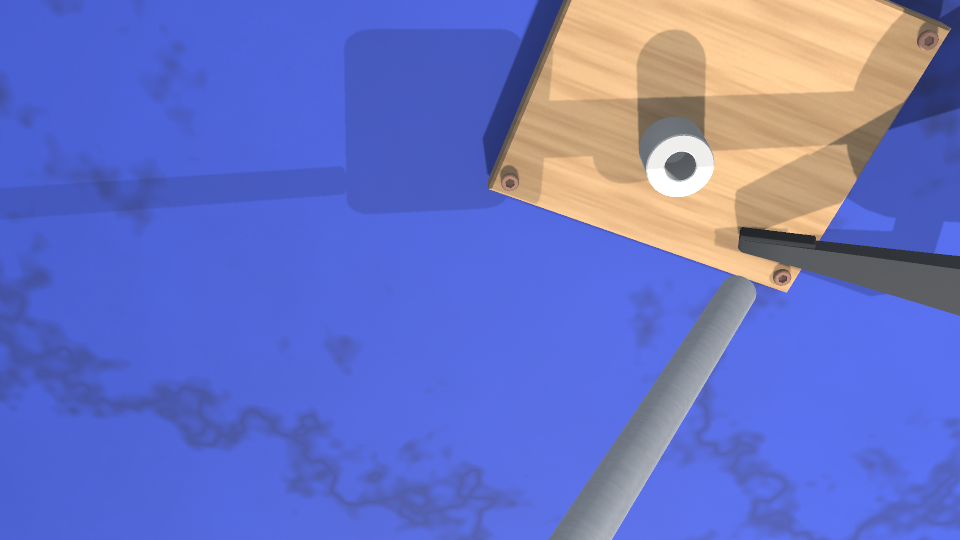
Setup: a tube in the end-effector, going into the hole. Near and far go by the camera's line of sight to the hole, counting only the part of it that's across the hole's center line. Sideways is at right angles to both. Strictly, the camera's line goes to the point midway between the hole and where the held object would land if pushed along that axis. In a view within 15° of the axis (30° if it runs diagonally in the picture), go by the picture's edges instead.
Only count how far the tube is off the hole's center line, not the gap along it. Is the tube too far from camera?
Yes
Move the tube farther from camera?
No
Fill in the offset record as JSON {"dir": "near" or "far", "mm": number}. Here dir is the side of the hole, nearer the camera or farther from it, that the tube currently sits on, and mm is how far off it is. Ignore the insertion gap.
{"dir": "far", "mm": 1.4}
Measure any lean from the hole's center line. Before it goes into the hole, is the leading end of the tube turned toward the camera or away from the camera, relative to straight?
away
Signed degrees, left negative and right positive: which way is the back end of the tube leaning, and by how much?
-25°
